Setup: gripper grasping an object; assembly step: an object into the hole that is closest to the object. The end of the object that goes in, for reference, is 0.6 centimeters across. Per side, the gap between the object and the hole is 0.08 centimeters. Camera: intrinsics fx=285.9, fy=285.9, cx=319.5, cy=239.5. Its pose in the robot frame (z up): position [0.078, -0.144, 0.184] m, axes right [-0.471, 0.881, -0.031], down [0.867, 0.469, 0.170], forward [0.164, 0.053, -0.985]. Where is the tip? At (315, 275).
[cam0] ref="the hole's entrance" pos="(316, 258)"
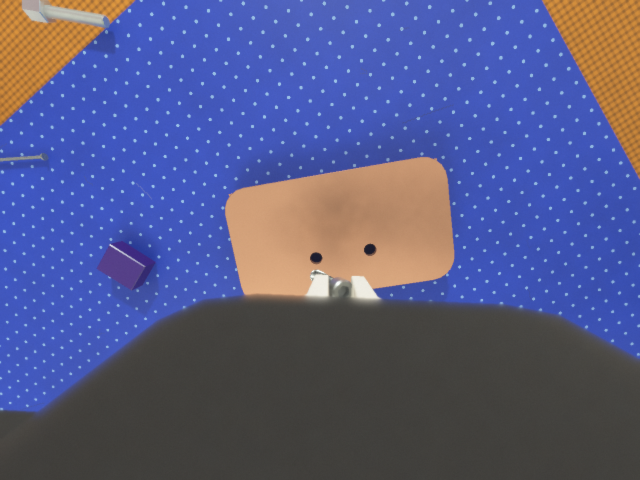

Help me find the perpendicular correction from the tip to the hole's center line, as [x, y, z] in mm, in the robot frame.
[3.3, -0.3, 0.0]

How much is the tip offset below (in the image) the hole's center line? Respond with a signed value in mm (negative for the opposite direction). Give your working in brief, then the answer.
Tip at (315, 275), hole at (316, 258)
Gap along the axis ≈ 45.4 mm
Pushed straight in, it lands at (319, 253)
Its miss has a component of 4.5 px up in the image
Scale that way ≈ 1.6 px/mm
Offset = 4.5 / 1.6 = 2.8 mm
=> -2.8

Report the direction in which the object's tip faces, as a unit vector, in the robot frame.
[0.23, -0.41, -0.88]

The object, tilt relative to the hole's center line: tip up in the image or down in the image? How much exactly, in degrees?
1° down

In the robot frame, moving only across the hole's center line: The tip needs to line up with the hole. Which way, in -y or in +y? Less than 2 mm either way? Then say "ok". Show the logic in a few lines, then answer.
Move right ≈ -1.8 mm, along [-0.47, 0.88, 0.00]
Move down in the image ≈ 2.8 mm, along [0.88, 0.47, 0.00]
y: -1.8 × 0.88 + 2.8 × 0.47 = -0.3 mm
=> ok

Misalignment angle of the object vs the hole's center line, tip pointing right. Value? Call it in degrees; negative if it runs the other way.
-28

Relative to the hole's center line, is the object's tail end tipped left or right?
right

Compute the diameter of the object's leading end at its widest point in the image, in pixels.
13

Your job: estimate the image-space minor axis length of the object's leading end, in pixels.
11

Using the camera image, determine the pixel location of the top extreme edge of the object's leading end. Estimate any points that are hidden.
(315, 269)

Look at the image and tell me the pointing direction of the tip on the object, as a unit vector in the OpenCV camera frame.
[-0.44, -0.14, 0.89]

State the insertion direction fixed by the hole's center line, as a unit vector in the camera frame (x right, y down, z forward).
[0.03, -0.17, 0.98]
